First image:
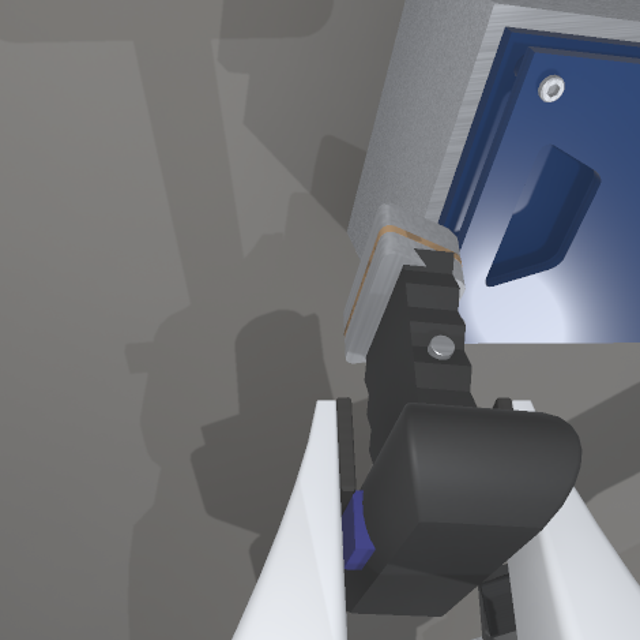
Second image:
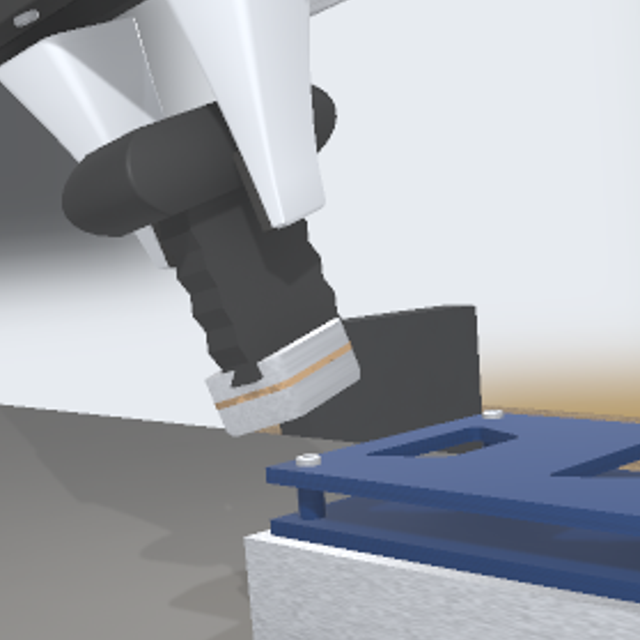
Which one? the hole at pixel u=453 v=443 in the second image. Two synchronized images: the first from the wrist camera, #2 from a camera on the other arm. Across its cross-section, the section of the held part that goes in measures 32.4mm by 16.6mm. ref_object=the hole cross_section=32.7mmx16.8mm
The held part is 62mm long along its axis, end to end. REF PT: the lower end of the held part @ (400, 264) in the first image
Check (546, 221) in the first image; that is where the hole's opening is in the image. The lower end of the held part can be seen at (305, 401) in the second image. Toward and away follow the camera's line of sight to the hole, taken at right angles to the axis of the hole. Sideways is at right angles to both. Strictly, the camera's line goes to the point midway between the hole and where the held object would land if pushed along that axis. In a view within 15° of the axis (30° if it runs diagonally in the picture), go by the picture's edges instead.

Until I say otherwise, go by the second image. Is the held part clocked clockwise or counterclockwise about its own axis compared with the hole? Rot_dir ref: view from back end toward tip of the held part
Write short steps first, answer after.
Across its tip, its midline runs from (256, 432) to (351, 372)
Matched to the hole, that would run from (254, 433) to (353, 372)
So it's rolled about 3° counterclockwise
=> Counterclockwise

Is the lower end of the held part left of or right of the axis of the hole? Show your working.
Tip at (305, 401), hole at (453, 443)
Gap along the axis ≈ 7.3 mm
Pushed straight in, it lands at (308, 436)
Its miss has a component of 144.2 px left
Scale that way ≈ 5.12 px/mm
Offset = 144.2 / 5.12 = 28.2 mm
=> Left

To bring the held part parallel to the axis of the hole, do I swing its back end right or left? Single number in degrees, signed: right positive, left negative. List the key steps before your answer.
Tip at (305, 401)
50 mm back along its center line: (211, 170)
If it were straight, that would be at (287, 152)
The difference has a component of 75.0 px left
At about 5.04 px/mm, that's 75.0 / 5.04 = 14.9 mm
Its back end leans asin(14.9 / 50) = 17° that way, so its tip points right
=> +17

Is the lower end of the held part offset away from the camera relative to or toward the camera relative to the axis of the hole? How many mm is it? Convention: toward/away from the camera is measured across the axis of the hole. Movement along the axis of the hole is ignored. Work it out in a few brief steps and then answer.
The second image: tip at (305, 401), hole at (453, 443)
The first image: tip at (400, 264), hole at (546, 221)
Let g be the gap along the axis, d the offset away from the second image's camera, and s the offset to the right in the second image
s ≈ -28.2 mm
In the second image it looks 10.1 mm out along the axis: 0.98 g + 0.18 d + 0.01 s = 10.1
In the first image it looks -11.4 mm out along the axis: 0.69 g - 0.71 d + 0.12 s = -11.4
Solving: g = 7.2 mm, d = 18.3 mm
=> Away, 18.3 mm

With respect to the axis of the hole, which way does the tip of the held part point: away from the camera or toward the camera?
Away

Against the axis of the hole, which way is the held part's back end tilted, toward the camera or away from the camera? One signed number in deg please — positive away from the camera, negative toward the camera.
-5
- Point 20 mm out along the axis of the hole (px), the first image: (593, 278)
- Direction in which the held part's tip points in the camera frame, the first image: [0.00, -0.86, 0.51]
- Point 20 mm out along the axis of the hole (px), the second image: (447, 336)
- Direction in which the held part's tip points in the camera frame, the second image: [0.37, 0.90, 0.25]
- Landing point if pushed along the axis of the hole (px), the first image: (389, 244)

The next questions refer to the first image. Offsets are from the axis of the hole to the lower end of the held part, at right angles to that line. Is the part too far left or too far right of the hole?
left

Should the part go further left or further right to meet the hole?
right
